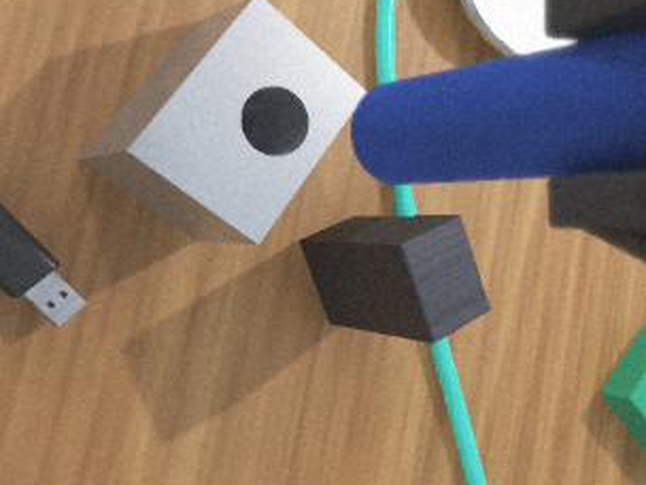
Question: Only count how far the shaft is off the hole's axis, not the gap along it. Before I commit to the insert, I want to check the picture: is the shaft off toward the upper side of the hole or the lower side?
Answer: It's off toward the lower side in the picture.

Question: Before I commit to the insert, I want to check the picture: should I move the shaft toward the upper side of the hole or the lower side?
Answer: Move it toward the upper side in the picture.

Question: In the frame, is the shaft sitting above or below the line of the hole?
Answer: Below

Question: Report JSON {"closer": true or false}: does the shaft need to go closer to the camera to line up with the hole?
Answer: {"closer": false}
